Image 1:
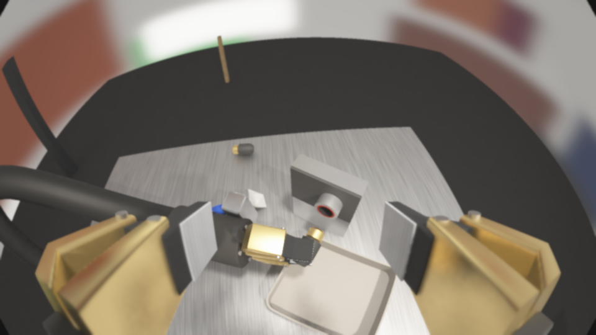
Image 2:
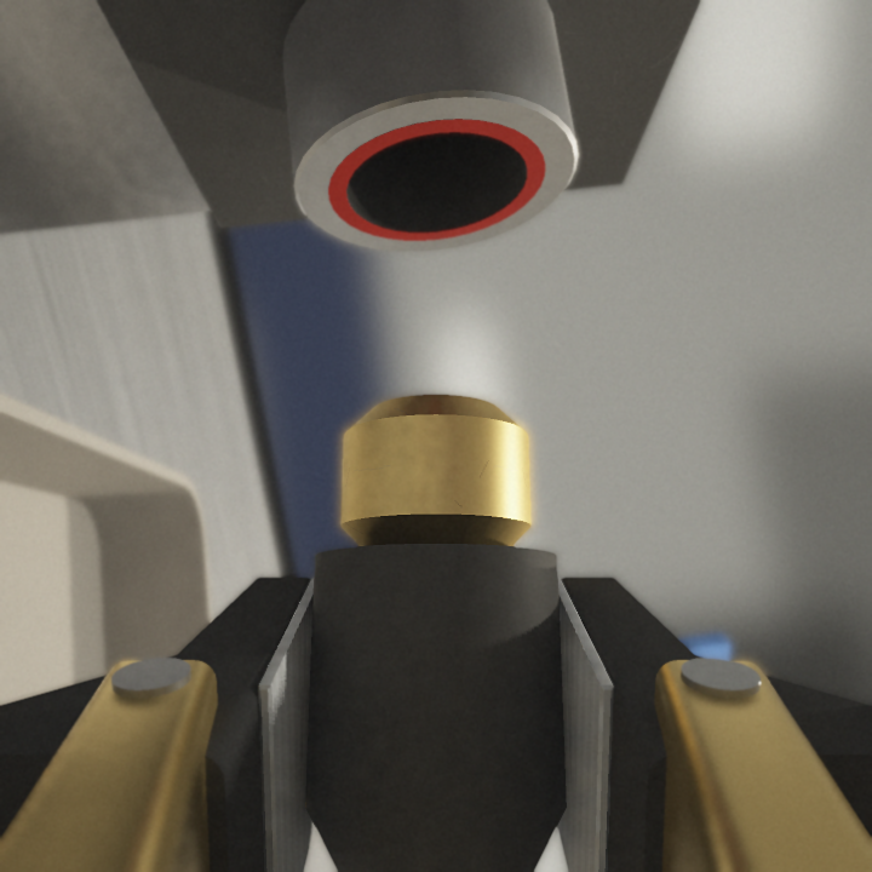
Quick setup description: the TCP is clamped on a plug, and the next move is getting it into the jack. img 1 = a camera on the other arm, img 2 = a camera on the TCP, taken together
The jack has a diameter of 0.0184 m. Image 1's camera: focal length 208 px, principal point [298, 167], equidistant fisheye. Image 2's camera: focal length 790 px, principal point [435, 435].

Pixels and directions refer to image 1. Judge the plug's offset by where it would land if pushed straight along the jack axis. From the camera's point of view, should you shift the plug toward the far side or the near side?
The near side
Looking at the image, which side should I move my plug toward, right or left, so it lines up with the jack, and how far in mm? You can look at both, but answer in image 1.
Left, 3.0 mm
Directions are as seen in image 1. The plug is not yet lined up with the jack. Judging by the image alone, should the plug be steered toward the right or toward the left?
Toward the left
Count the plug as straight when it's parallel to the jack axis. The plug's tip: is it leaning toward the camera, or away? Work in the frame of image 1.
toward
